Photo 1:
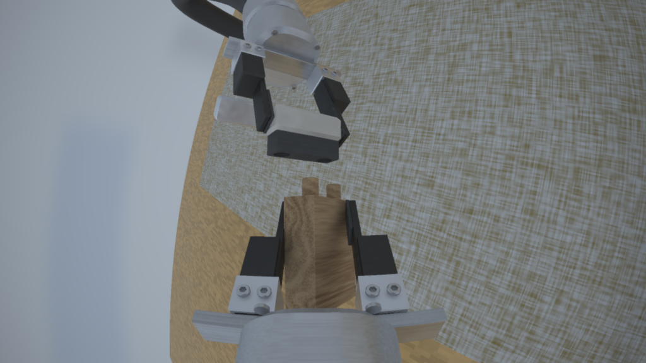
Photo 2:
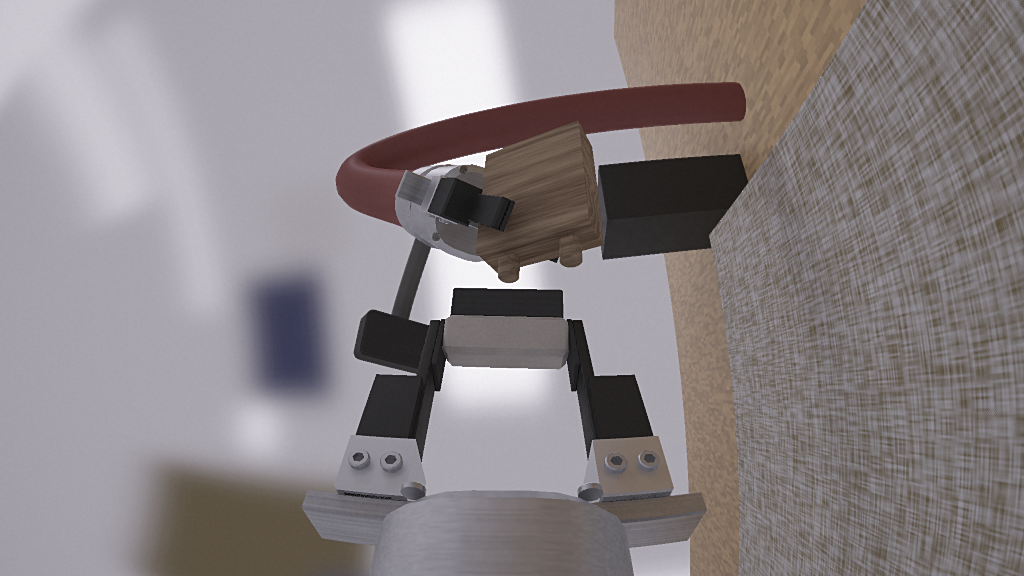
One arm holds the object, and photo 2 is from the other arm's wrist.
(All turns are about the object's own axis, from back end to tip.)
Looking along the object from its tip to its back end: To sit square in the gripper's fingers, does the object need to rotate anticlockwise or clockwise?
Anticlockwise
